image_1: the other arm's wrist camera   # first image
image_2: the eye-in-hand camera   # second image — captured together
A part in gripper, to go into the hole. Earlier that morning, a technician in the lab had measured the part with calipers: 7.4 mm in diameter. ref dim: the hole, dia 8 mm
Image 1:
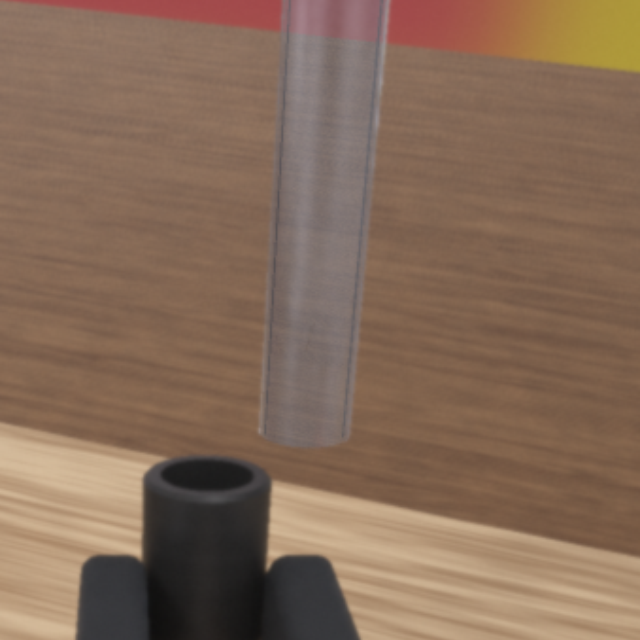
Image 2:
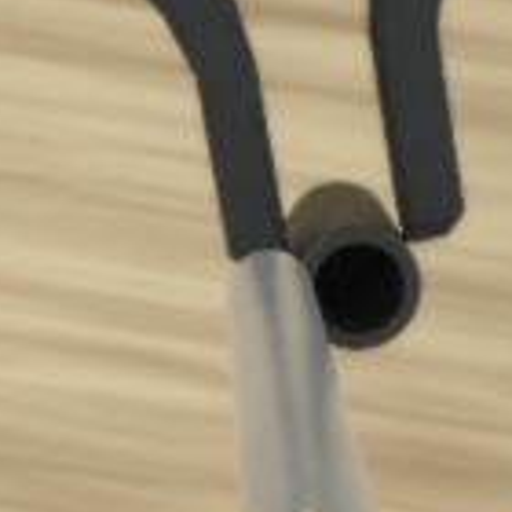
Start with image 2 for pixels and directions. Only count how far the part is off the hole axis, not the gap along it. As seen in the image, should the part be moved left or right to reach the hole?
Right
